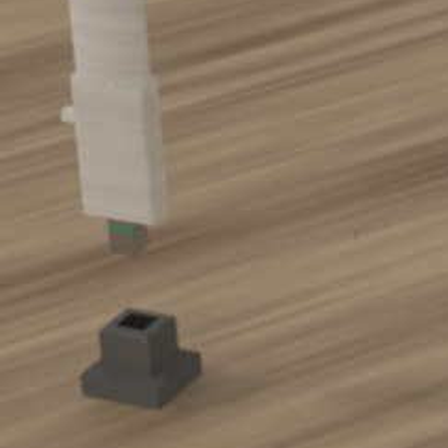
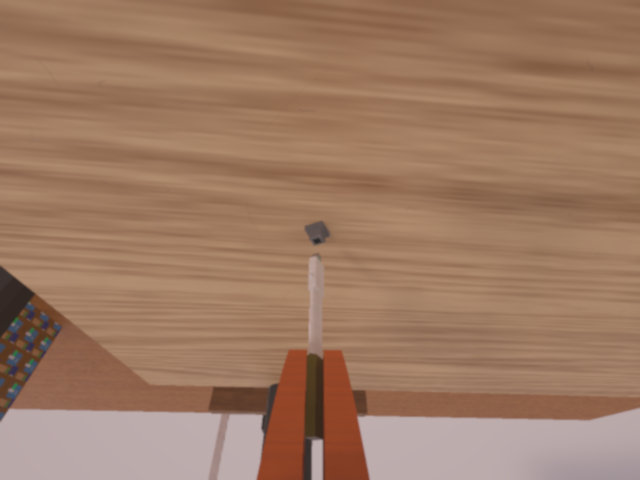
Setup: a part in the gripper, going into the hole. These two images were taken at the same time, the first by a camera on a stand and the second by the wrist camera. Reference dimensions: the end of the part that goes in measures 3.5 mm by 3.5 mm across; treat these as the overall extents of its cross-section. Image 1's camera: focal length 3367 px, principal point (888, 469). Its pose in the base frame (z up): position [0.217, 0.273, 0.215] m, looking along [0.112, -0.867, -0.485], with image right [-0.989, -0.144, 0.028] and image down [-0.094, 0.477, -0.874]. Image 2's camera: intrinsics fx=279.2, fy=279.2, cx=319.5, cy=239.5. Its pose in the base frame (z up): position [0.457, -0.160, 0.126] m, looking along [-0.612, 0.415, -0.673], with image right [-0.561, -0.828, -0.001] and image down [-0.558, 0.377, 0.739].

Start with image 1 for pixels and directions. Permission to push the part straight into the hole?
Yes. It's lined up and straight, so push it straight in.
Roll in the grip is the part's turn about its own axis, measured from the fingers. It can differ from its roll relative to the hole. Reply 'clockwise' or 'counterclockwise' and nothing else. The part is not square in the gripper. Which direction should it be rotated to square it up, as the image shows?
clockwise
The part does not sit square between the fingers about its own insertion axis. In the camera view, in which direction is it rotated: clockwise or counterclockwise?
Counterclockwise
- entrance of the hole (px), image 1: (137, 321)
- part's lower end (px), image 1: (129, 249)
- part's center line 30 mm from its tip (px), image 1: (108, 25)
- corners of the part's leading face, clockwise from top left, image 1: (110, 252), (124, 241), (149, 245), (135, 257)
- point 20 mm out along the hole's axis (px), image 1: (124, 177)
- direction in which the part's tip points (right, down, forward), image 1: [-0.02, 0.87, 0.48]
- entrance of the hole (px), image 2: (317, 241)
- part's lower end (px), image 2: (316, 255)
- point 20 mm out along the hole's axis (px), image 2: (316, 270)
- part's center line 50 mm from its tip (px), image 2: (315, 349)
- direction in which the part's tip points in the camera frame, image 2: [0.00, -0.74, 0.68]
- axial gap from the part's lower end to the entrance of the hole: 10.2 mm
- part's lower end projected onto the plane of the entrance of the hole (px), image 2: (317, 241)
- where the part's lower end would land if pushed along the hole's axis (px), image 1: (136, 321)
